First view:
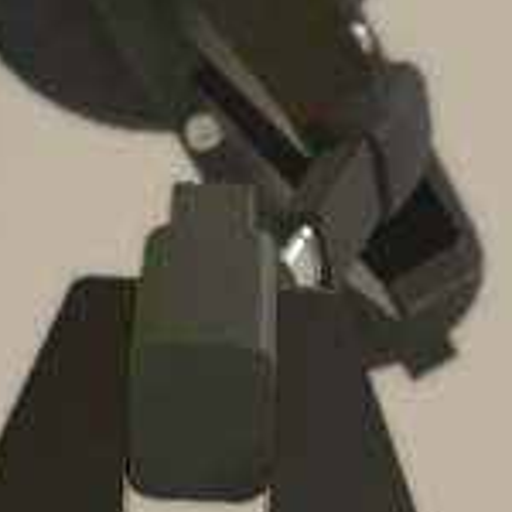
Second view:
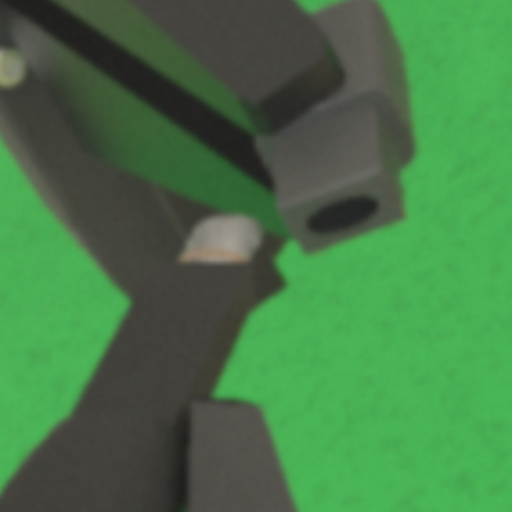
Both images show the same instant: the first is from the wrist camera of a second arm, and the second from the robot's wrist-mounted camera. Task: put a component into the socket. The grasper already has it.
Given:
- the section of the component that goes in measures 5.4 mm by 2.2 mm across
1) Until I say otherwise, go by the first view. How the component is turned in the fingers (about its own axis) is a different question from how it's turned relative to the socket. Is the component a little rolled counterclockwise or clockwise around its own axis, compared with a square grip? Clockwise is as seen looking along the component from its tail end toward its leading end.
Counterclockwise

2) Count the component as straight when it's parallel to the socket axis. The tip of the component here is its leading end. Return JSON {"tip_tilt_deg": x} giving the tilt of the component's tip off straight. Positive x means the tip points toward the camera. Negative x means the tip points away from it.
{"tip_tilt_deg": 10}

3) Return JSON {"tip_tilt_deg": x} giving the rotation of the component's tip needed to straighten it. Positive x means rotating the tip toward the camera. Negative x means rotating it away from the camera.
{"tip_tilt_deg": -10}

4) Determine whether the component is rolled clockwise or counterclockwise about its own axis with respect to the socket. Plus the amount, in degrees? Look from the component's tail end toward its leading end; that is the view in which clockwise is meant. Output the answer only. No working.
Clockwise, 16 deg

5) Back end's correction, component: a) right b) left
b

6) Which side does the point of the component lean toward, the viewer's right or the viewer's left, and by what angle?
The viewer's left, 13°

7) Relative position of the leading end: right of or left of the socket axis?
Right

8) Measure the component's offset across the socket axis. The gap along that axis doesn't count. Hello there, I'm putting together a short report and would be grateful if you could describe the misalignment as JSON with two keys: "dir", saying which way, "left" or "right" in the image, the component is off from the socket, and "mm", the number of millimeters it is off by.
{"dir": "right", "mm": 6}

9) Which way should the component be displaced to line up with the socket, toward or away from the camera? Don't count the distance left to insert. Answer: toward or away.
toward

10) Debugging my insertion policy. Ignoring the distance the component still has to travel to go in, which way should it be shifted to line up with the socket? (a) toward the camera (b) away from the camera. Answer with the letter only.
a
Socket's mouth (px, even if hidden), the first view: (210, 236)
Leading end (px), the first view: (285, 291)
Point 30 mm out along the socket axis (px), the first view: (219, 65)
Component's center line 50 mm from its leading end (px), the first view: (388, 124)
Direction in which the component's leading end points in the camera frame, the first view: [-0.19, 0.37, -0.91]
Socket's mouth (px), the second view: (342, 215)
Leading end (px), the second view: (230, 228)
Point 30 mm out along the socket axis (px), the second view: (363, 478)
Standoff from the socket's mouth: 5 mm
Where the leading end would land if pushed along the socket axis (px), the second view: (230, 191)
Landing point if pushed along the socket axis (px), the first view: (286, 324)
